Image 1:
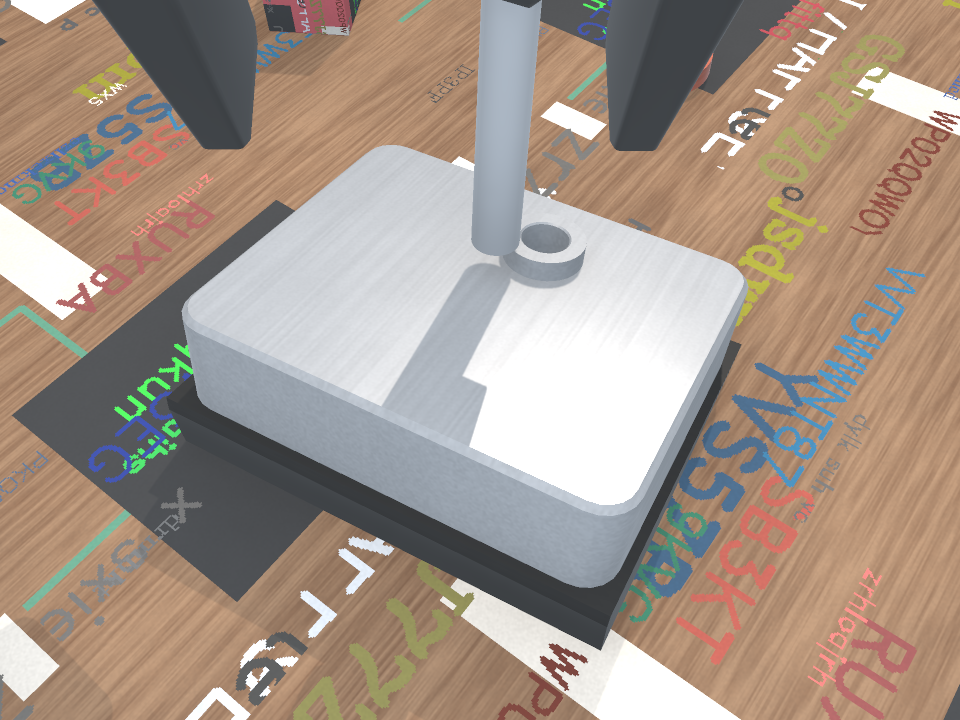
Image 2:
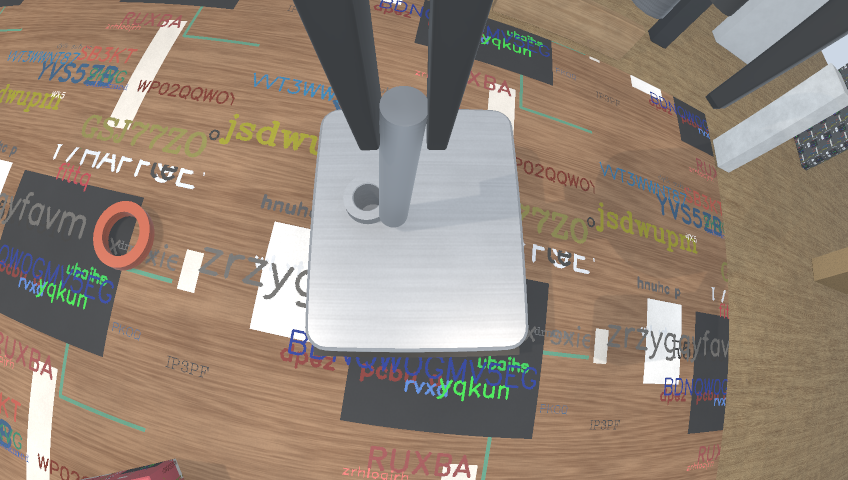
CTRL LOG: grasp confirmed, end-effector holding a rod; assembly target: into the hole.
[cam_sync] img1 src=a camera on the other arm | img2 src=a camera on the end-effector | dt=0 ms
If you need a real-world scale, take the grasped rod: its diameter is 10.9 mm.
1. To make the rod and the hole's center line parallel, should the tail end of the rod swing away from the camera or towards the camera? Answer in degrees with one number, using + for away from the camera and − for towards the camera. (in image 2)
1
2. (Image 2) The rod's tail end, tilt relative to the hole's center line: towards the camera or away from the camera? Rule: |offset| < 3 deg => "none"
none
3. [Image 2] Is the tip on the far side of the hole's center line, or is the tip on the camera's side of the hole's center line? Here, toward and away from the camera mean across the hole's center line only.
camera's side
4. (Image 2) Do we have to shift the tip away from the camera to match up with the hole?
yes
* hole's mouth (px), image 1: (545, 237)
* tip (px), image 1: (495, 239)
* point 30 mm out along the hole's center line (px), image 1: (563, 121)
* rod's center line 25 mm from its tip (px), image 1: (501, 146)
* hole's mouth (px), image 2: (367, 196)
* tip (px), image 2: (393, 213)
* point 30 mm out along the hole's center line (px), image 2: (358, 162)
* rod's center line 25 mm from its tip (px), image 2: (395, 187)
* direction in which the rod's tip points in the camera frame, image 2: [-0.10, 0.27, 0.96]
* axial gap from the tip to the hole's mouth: 2.5 mm
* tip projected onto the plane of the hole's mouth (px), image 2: (393, 215)
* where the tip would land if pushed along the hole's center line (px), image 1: (494, 248)
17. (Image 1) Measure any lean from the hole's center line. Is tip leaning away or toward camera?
away
